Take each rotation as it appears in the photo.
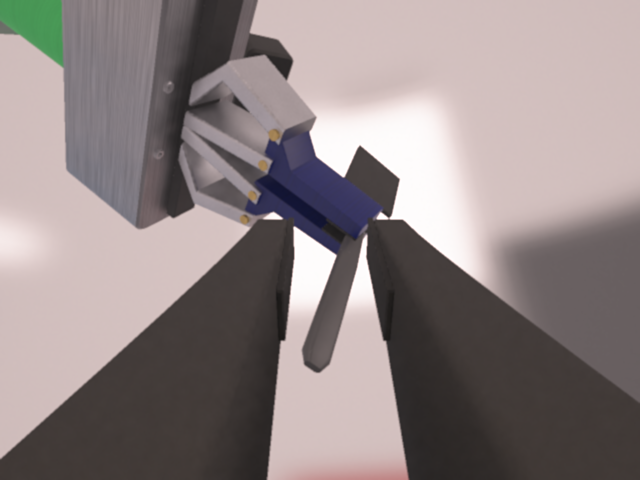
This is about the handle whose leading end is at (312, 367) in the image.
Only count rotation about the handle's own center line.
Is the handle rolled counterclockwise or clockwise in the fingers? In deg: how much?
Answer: Clockwise, 15°
